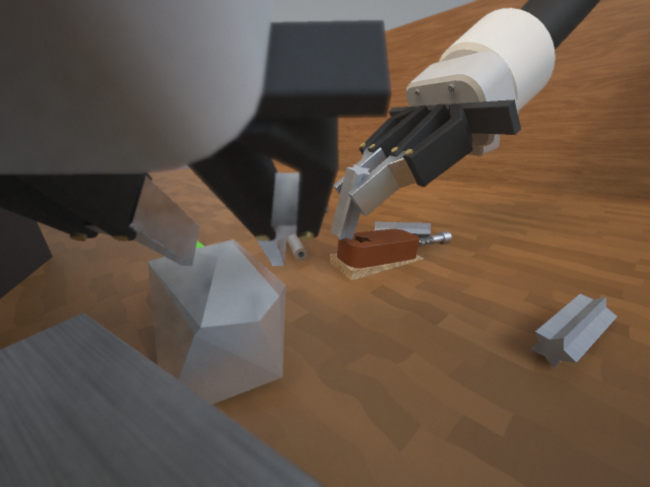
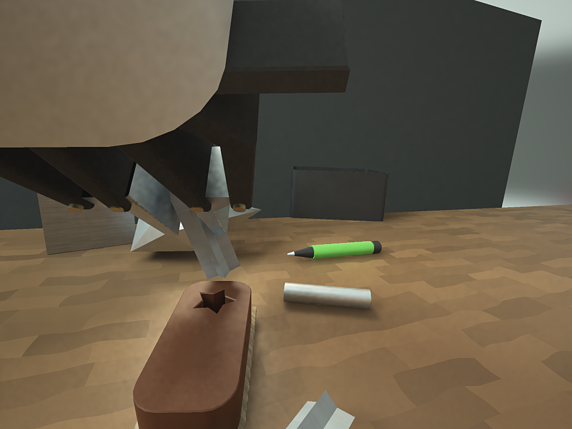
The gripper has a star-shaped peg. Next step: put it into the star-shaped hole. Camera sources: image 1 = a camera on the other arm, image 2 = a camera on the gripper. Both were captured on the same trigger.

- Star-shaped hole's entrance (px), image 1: [361, 238]
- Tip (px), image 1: [342, 233]
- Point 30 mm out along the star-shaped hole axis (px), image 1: [364, 203]
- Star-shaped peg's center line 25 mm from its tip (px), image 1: [349, 207]
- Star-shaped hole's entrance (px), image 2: [214, 299]
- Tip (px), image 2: [223, 270]
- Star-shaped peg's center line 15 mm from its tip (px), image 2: [213, 246]
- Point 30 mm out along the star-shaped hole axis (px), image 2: [211, 243]
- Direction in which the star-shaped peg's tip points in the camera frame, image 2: [0.29, 0.90, 0.33]
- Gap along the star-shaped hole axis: 5.7 mm
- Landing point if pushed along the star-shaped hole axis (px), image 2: [224, 279]
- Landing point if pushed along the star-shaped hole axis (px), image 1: [341, 240]
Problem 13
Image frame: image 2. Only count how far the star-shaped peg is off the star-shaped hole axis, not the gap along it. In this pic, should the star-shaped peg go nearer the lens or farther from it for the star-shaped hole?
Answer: Nearer
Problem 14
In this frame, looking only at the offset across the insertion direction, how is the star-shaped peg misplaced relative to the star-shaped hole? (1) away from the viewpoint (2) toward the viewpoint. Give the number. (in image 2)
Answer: 1
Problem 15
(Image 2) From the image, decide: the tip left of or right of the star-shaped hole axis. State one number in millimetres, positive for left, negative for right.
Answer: -5.2
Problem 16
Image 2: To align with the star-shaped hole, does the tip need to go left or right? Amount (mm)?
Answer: 5.2 mm left
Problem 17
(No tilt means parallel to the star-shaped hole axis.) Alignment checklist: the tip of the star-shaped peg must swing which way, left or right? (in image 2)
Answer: left
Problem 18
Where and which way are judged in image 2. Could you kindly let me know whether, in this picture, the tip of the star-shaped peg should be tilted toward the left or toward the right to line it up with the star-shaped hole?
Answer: The tip should be tilted toward the left.
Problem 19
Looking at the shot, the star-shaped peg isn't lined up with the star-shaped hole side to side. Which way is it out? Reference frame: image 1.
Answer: Left
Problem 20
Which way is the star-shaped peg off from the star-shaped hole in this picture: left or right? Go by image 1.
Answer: left
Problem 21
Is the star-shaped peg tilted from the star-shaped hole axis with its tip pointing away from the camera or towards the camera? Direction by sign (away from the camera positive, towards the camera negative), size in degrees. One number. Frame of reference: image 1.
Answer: 16
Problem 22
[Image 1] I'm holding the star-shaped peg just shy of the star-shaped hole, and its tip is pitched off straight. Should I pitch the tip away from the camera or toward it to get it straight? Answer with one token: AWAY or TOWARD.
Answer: TOWARD
